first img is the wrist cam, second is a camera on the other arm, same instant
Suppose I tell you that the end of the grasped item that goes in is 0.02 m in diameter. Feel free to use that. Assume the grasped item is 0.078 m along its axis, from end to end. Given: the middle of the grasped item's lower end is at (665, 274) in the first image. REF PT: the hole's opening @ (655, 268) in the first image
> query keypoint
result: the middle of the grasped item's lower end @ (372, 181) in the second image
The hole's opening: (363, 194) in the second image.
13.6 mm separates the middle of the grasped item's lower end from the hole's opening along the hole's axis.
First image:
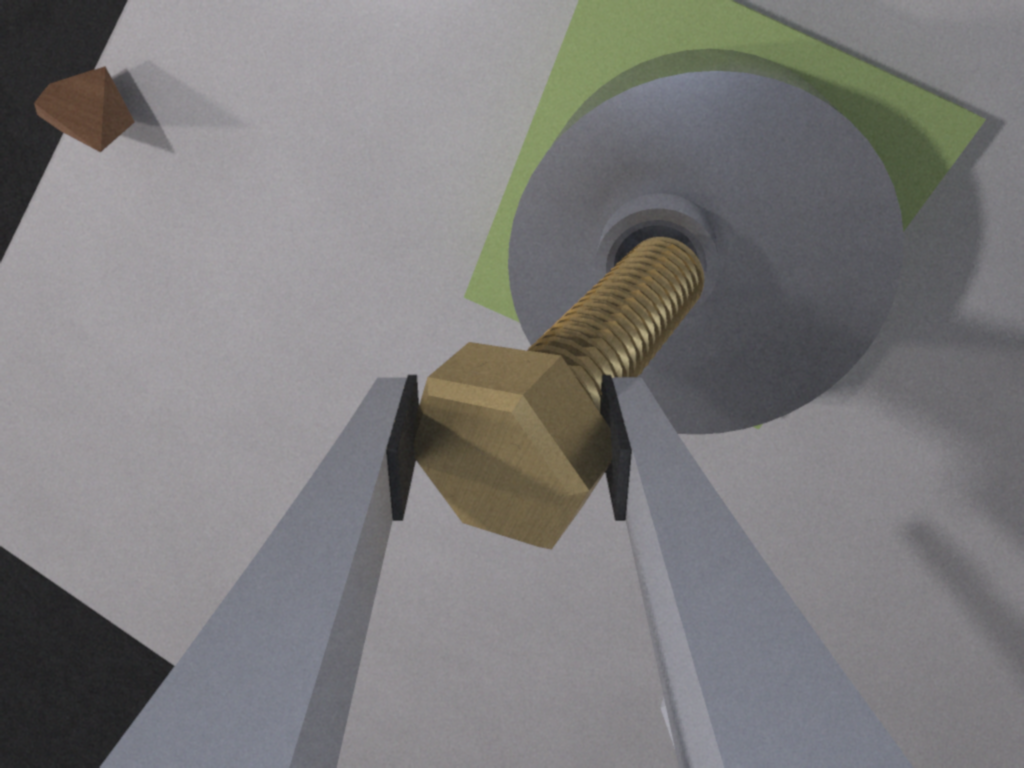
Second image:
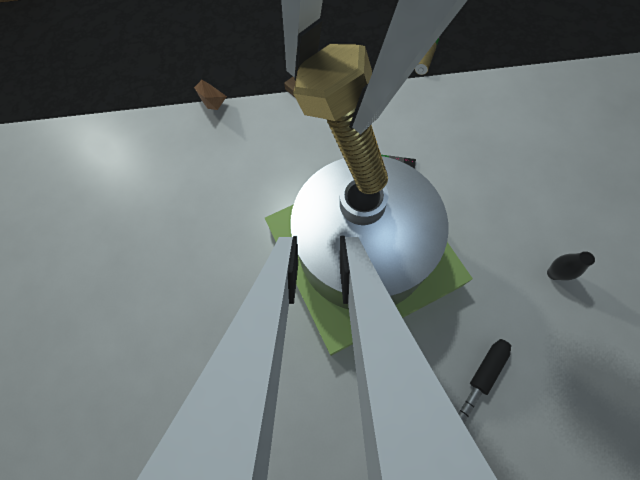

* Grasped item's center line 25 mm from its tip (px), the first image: (621, 323)
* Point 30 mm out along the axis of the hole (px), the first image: (651, 317)
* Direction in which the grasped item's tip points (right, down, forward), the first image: [0.52, -0.51, 0.68]
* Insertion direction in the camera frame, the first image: [0.20, -0.50, 0.85]
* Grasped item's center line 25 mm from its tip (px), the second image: (361, 153)
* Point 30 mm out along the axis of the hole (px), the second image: (367, 168)
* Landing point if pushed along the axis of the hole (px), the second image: (370, 192)
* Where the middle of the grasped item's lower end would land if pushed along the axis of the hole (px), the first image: (666, 254)

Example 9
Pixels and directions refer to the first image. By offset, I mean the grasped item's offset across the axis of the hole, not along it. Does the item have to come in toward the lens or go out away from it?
out

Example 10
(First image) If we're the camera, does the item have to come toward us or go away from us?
away from us

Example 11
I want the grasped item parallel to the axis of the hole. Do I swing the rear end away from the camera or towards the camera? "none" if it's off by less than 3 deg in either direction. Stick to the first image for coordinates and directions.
Towards

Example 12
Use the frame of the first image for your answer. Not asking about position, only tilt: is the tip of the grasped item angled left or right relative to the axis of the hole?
Right

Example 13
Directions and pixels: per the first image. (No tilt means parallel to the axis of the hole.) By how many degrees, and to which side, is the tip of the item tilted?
20° to the right
